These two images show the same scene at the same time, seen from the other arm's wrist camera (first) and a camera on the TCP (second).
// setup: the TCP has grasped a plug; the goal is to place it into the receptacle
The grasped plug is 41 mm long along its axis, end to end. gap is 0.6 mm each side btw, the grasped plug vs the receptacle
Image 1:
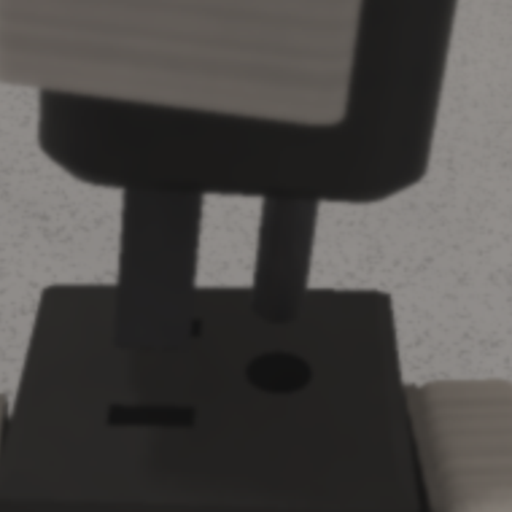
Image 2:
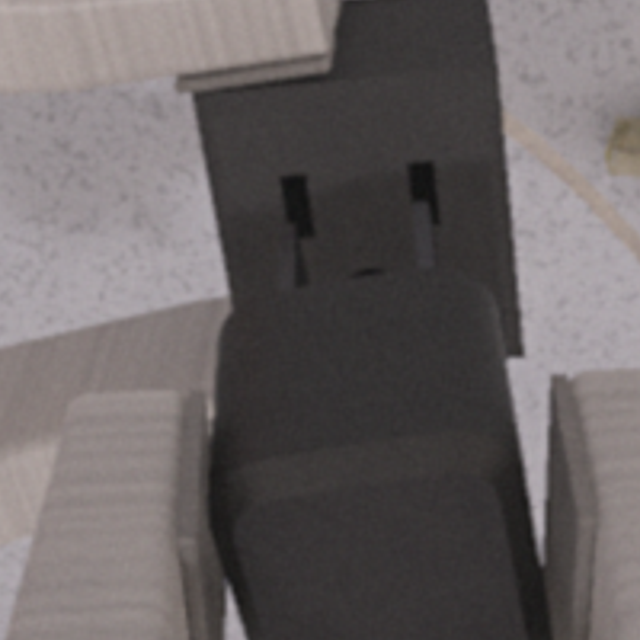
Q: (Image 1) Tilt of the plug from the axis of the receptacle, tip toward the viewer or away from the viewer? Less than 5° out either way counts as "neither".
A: neither
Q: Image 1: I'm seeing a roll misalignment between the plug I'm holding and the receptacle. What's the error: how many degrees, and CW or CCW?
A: 3.5° CCW
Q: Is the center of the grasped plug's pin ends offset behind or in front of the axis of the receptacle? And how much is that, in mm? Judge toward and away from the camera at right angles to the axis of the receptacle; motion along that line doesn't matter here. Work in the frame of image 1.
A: 0.2 mm behind
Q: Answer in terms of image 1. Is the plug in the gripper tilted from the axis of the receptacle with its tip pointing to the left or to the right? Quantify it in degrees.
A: 5.4° left
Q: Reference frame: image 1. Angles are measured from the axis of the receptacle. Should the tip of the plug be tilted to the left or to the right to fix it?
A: The tip should be tilted to the right.
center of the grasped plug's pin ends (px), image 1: (210, 307)
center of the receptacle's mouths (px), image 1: (213, 370)
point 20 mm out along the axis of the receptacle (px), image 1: (211, 179)
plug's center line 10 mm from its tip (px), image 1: (220, 208)
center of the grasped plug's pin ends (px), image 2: (368, 279)
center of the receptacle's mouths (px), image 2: (366, 244)
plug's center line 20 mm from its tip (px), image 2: (377, 420)
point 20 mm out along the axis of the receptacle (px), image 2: (365, 360)
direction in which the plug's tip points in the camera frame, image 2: [-0.05, -0.54, 0.84]
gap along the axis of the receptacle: 6.9 mm
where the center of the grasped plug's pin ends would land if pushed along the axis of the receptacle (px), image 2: (368, 242)
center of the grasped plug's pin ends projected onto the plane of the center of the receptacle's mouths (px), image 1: (210, 369)
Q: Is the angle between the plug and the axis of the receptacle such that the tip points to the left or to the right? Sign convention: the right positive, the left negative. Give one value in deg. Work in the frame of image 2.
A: -2.3
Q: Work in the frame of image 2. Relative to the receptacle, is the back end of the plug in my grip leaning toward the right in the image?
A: Yes
